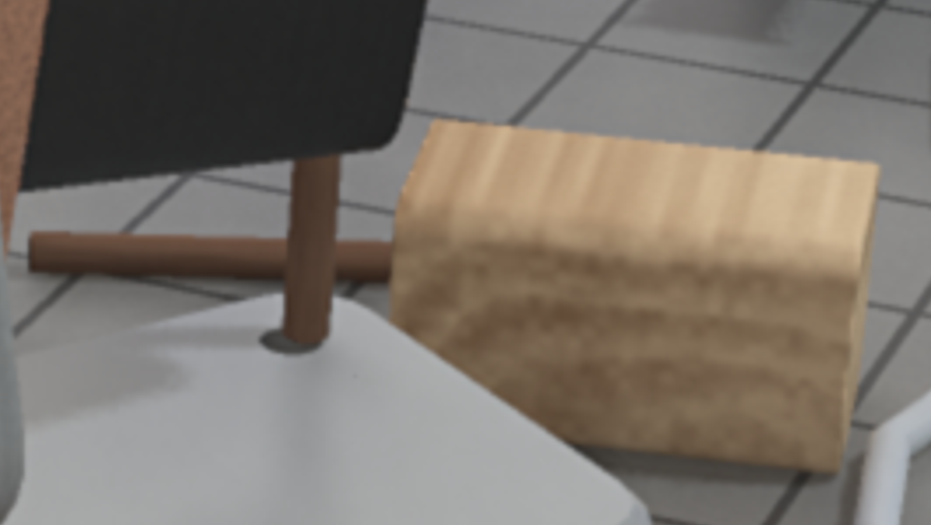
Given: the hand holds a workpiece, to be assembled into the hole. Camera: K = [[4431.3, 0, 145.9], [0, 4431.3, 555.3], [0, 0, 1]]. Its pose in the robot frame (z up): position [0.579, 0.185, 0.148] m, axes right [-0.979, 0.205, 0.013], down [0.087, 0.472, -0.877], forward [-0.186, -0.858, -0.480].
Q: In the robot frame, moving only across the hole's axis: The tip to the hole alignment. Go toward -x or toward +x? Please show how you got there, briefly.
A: Move to the right ≈ -1.2 mm, along [-0.97, 0.25, 0.00]
Move away from the viewer ≈ -0.9 mm, along [-0.25, -0.97, 0.00]
x: -1.2 × -0.97 + -0.9 × -0.25 = 1.4 mm
Answer: +x
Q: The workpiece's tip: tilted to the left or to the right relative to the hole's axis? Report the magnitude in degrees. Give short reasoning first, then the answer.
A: Tip at (305,334)
10 mm back along its center line: (312,230)
If it were straight, that would be at (309,228)
The difference has a component of 3.2 px to the right
At about 11.77 px/mm, that's 3.2 / 11.77 = 0.3 mm
Its tail end leans asin(0.3 / 10) = 2° that way, so its tip points to the left
Answer: 2° left
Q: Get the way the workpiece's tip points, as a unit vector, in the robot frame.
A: [0.02, -0.04, -1.00]
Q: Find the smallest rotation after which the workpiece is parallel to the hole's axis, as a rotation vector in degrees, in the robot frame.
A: [3, 1, 0]
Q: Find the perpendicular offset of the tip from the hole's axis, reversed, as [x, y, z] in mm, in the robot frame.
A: [1.4, 0.5, 0.0]
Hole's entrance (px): (291,341)
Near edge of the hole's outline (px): (290,354)
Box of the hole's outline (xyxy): [259, 327, 323, 354]
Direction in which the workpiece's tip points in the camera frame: [-0.04, 0.86, 0.51]
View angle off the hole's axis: 64°
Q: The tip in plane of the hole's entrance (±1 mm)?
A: Yes
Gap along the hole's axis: 0.2 mm
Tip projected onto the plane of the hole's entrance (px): (305,337)
